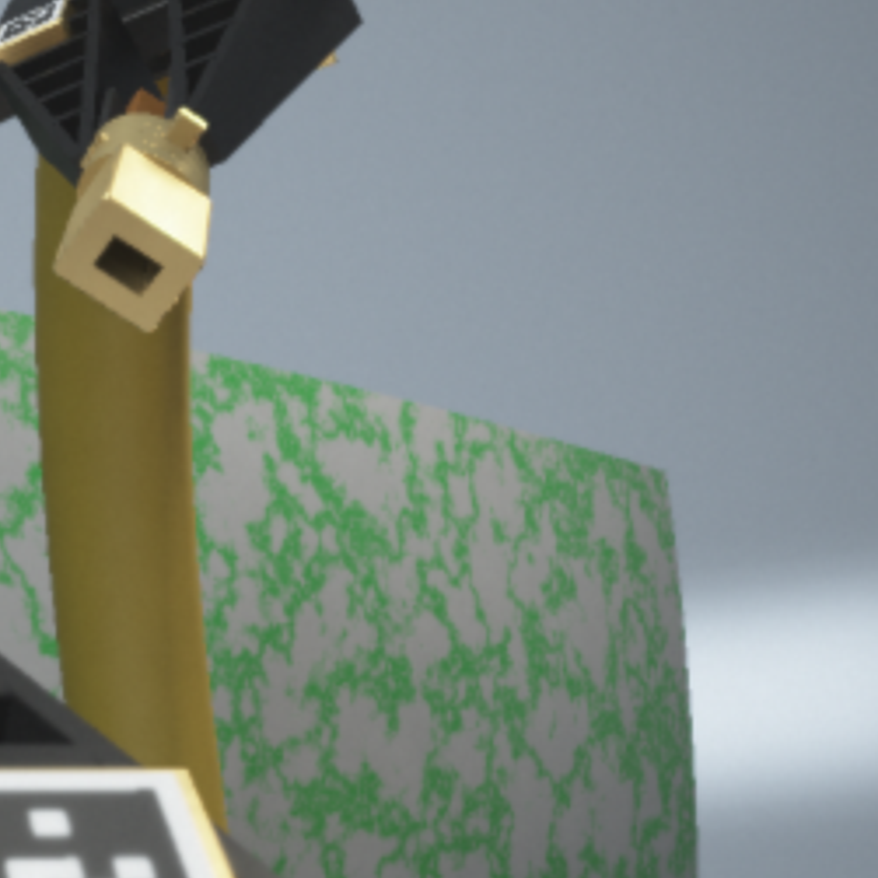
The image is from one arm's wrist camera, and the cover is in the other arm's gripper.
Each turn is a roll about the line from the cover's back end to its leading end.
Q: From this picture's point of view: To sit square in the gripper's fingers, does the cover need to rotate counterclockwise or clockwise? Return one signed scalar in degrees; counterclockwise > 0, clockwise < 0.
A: -32

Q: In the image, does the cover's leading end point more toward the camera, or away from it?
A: Toward
